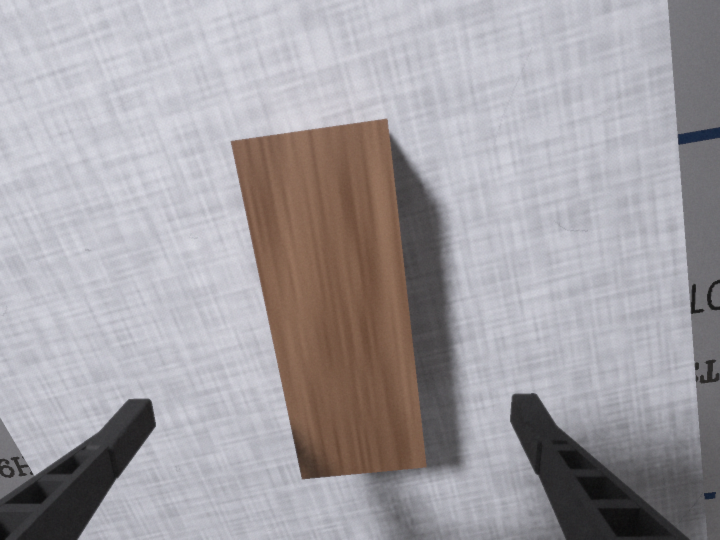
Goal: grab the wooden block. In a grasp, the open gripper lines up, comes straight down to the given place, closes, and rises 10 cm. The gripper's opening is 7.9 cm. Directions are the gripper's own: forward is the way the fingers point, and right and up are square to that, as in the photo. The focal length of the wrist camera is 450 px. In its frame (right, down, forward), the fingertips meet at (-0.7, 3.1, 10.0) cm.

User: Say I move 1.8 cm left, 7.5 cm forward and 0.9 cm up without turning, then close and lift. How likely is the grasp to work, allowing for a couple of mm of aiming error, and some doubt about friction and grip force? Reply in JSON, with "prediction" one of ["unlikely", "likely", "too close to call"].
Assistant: {"prediction": "too close to call"}

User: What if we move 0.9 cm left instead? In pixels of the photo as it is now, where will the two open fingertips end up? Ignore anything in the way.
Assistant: (116, 412) and (470, 408)

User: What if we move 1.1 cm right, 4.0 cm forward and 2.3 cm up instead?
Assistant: (243, 261) and (513, 255)

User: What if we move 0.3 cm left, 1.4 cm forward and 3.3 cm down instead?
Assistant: (187, 484) and (476, 481)

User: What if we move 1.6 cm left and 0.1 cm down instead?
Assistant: (86, 416) and (437, 411)
